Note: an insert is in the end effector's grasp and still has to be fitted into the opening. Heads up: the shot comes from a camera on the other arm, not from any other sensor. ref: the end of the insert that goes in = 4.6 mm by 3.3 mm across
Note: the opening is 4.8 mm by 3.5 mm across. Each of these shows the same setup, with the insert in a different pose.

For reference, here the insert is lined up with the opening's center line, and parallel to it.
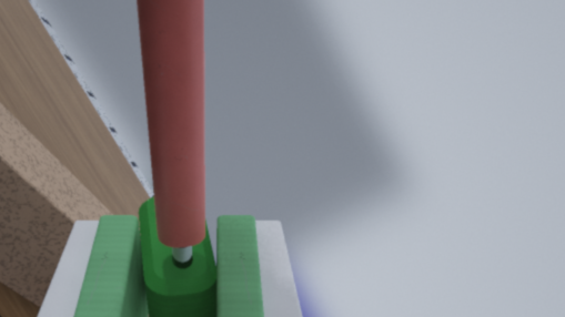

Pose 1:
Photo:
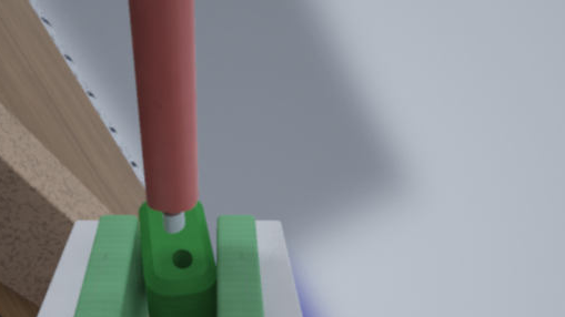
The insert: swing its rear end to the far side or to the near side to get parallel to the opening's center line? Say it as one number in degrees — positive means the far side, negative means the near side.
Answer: -7.4
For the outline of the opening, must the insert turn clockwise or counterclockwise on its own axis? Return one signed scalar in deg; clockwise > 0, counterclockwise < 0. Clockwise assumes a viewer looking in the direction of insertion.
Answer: -18.8

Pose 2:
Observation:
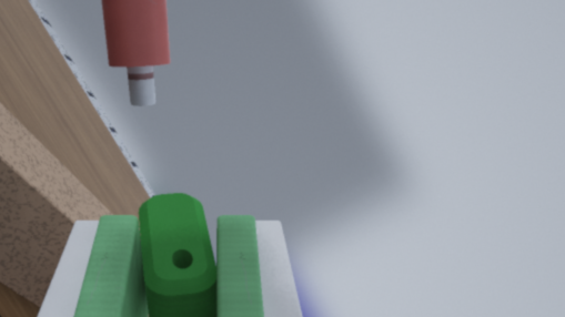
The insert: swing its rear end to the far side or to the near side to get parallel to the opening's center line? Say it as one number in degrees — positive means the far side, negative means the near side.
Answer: -19.7
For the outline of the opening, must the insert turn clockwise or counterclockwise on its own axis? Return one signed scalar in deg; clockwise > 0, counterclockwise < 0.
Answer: 0.0
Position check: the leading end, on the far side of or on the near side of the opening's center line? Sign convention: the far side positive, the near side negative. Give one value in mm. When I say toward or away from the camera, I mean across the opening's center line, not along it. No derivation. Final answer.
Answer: -0.3

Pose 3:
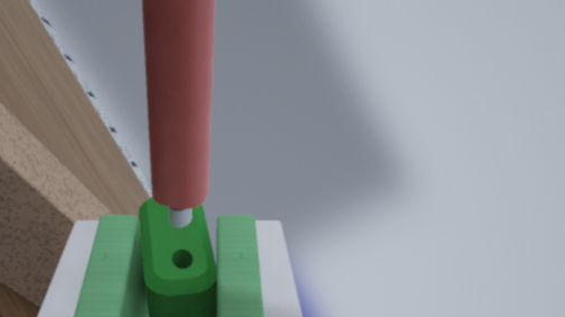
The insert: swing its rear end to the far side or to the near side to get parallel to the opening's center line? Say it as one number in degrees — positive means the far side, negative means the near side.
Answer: -1.3
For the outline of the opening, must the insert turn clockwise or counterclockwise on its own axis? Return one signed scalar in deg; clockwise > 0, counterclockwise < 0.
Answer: -23.4
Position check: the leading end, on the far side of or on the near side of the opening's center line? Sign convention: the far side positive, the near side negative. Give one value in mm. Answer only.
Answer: -3.6

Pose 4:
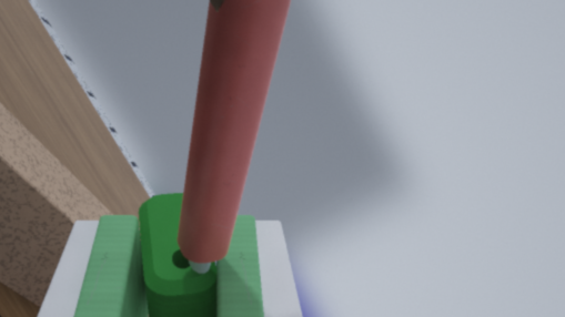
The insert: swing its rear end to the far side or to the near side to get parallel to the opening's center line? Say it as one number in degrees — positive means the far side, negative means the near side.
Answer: 6.6
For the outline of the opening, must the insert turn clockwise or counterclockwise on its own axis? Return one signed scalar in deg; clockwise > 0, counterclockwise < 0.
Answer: 12.6
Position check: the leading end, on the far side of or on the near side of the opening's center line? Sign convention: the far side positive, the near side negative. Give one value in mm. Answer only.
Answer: -2.7

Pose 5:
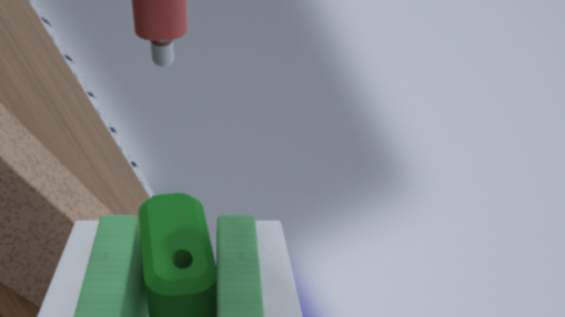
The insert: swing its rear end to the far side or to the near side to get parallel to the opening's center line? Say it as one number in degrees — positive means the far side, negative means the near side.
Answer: 4.4
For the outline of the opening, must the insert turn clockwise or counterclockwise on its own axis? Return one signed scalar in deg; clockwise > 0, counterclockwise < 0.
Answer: 0.0
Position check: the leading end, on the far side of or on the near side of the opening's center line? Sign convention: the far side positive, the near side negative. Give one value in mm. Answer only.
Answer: 15.6

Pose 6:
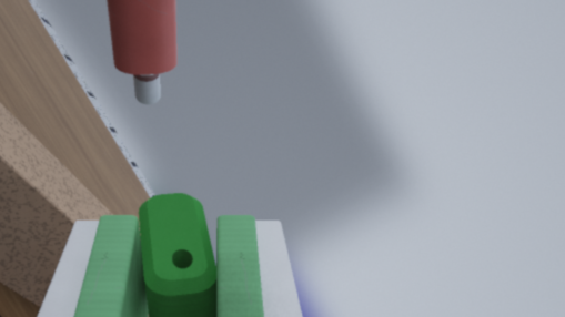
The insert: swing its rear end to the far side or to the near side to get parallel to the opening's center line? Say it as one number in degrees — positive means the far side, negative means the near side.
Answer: 1.8
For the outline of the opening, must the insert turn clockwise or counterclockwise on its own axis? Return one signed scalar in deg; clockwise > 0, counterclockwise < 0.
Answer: 0.4
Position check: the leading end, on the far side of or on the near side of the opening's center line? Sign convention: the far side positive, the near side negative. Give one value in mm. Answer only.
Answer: -0.2

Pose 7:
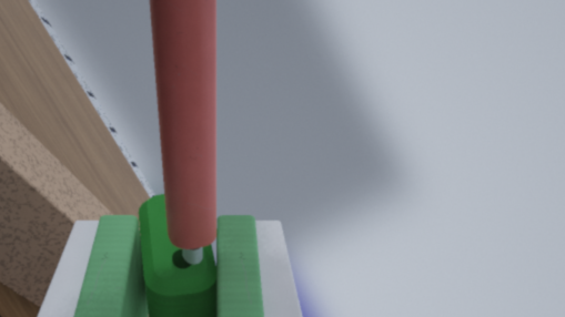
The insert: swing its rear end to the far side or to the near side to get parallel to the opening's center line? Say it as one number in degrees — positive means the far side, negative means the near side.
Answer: -2.8
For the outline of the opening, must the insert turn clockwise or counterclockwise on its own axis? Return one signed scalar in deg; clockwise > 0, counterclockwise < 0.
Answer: 7.9
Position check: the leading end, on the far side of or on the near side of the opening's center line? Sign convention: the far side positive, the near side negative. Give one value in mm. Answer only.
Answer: 0.4
